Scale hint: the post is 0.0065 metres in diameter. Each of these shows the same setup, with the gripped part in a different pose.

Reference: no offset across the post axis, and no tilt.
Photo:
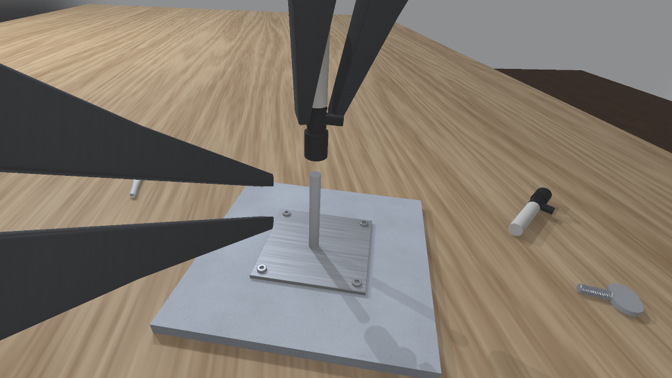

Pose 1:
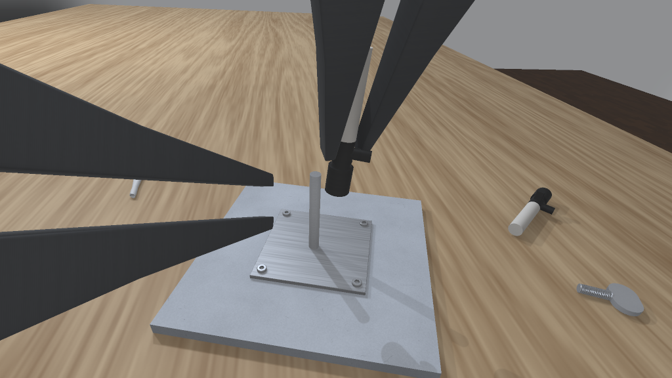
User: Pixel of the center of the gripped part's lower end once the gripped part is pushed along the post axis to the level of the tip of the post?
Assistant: (336, 192)
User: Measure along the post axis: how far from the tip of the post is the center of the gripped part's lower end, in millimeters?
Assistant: 1.3 mm

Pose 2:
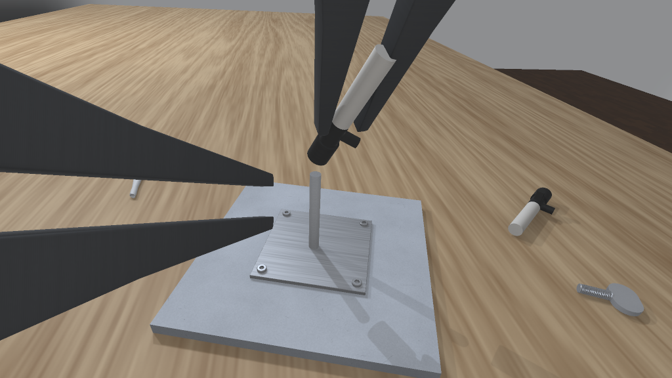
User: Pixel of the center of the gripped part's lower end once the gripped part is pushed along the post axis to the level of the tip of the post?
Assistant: (317, 171)
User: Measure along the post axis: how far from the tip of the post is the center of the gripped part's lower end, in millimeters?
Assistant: 9.7 mm

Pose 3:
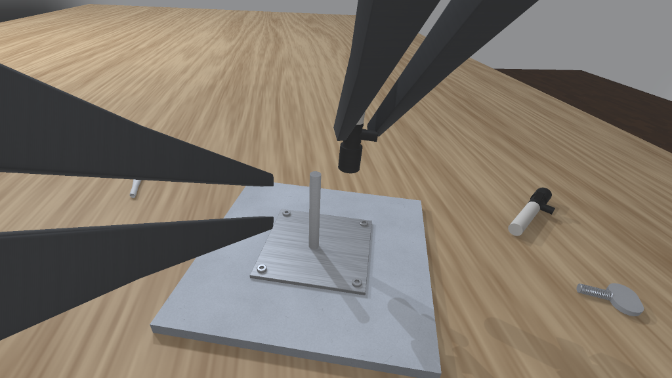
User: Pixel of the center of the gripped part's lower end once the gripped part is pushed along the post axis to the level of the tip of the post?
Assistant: (348, 169)
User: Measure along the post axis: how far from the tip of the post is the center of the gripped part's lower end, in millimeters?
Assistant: 0.4 mm

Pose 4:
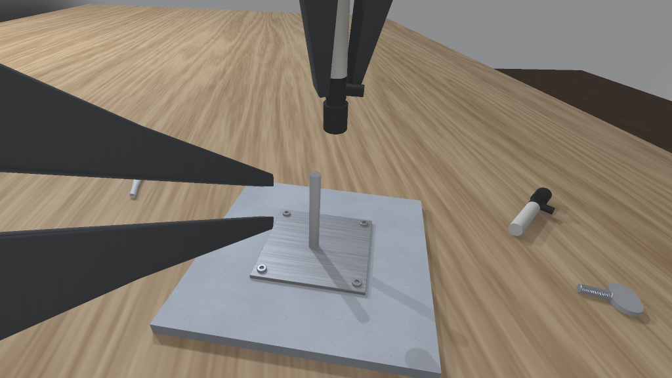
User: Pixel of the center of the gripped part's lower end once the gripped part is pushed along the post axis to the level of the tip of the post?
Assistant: (332, 172)
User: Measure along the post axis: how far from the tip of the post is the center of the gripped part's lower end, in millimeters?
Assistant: 26.4 mm

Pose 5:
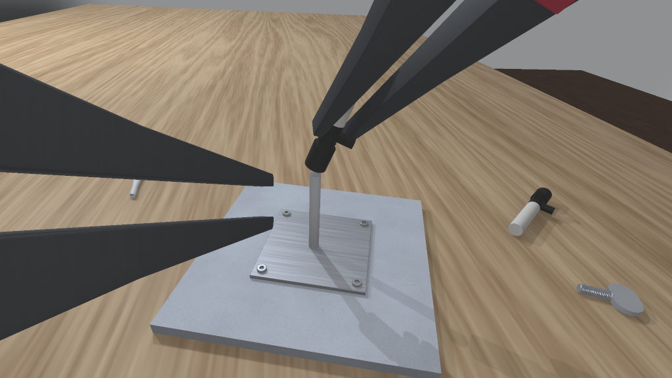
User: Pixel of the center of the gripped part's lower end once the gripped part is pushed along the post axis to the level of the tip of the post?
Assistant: (315, 173)
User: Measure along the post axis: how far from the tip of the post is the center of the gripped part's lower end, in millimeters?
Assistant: 4.4 mm

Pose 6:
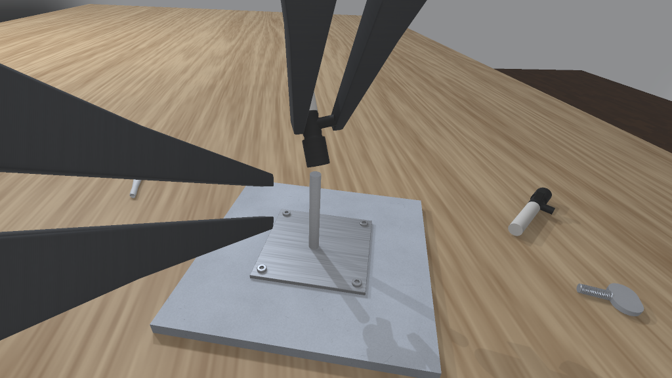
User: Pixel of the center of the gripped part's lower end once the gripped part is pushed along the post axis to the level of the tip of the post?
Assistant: (318, 178)
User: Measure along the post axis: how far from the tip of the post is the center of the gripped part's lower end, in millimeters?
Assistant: 8.1 mm
